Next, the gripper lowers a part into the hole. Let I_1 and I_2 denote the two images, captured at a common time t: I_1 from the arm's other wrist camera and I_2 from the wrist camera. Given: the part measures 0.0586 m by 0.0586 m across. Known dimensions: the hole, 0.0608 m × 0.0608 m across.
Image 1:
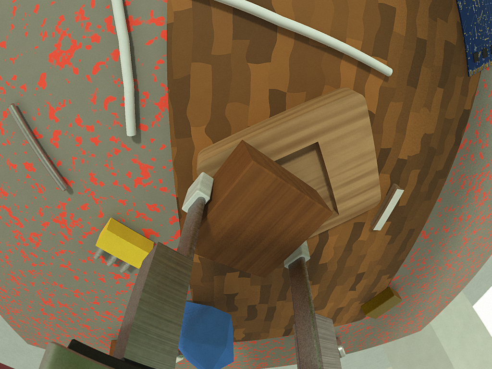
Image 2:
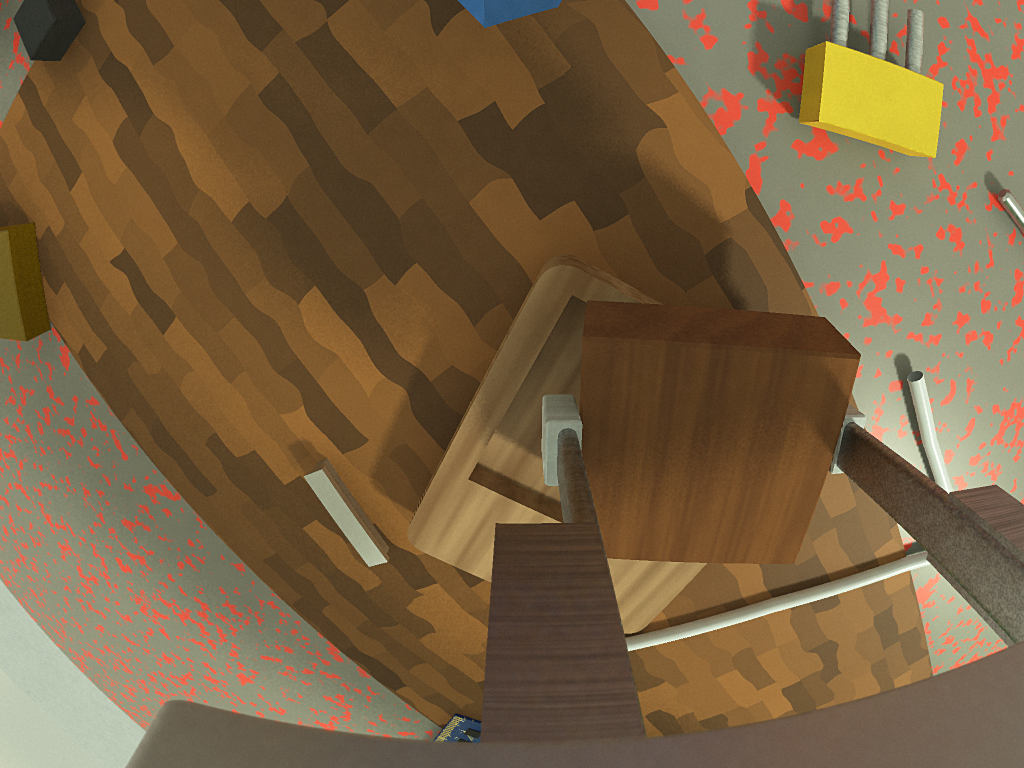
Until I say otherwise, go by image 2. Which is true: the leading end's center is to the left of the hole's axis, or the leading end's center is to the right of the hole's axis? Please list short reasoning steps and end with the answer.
Leading end at (695, 415), hole at (616, 445)
Gap along the axis ≈ 3.2 mm
Pushed straight in, it lands at (693, 409)
Its miss has a component of 83.7 px right
Scale that way ≈ 3.75 px/mm
Offset = 83.7 / 3.75 = 22.3 mm
So: right
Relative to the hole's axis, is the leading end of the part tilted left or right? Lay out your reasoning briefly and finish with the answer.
Leading end at (695, 415)
20 mm back along its center line: (706, 459)
If it were straight, that would be at (711, 455)
The difference has a component of 6.1 px left
At about 4.37 px/mm, that's 6.1 / 4.37 = 1.4 mm
Its back end leans asin(1.4 / 20) = 4° that way, so its leading end points right
So: right
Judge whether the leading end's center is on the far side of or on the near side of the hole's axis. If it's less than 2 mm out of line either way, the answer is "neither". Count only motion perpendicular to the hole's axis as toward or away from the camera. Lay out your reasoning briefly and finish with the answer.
Image 2: leading end at (695, 415), hole at (616, 445)
Image 1: leading end at (250, 204), hole at (285, 202)
Let g be the gap along the axis, d the offset away from image 2's camera, and s the offset to the right in image 2
s ≈ 22.3 mm
In image 2 it looks -5.1 mm out along the axis: 0.51 g + 0.85 d - 0.13 s = -5.1
In image 1 it looks -7.1 mm out along the axis: 0.65 g - 0.56 d - 0.52 s = -7.1
Solving: g = 3.1 mm, d = -4.4 mm
So: near side
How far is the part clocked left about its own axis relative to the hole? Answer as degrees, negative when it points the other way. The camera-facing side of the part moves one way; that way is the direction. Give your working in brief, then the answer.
Across its leading end, its midline runs from (585, 408) to (797, 420)
Matched to the hole, that would run from (600, 363) to (776, 460)
So it's rolled about 27° left
So: 27
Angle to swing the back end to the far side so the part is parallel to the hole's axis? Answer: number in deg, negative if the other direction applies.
-2
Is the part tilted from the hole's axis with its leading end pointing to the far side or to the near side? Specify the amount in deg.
near side, 2 degrees
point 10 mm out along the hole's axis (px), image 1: (289, 213)
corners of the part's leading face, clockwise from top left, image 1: (242, 140), (314, 190), (255, 250), (181, 218)
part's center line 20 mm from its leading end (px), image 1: (258, 227)
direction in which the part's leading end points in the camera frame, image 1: [-0.22, -0.52, 0.83]
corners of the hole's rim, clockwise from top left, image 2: (572, 294), (768, 405), (646, 559), (468, 479)
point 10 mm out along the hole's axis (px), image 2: (618, 465)
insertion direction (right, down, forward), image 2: [0.10, -0.39, 0.91]
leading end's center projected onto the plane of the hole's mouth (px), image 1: (249, 201)
